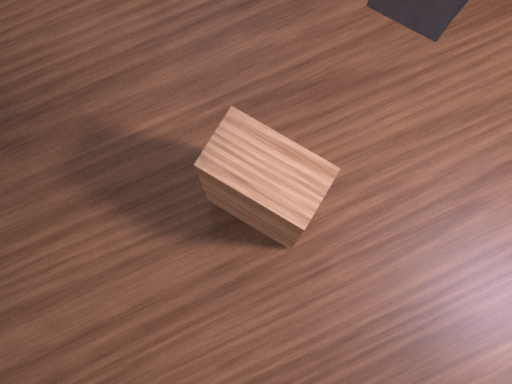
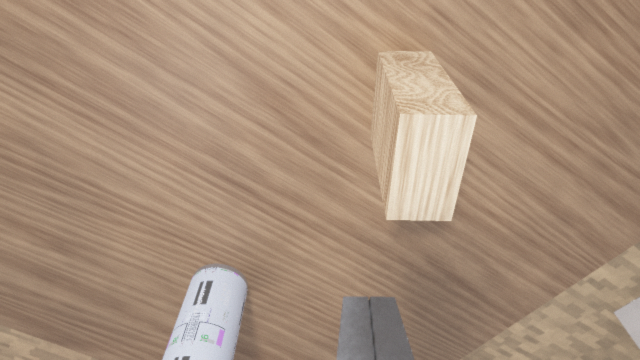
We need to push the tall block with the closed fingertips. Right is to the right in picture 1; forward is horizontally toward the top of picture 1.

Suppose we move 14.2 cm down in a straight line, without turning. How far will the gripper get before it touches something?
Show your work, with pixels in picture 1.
Path of the gripper's tip: [409, 8] to [339, 139]
Height above the table: 20.8 cm to 6.6 cm
Nothing is in the way.
Answer: All the way
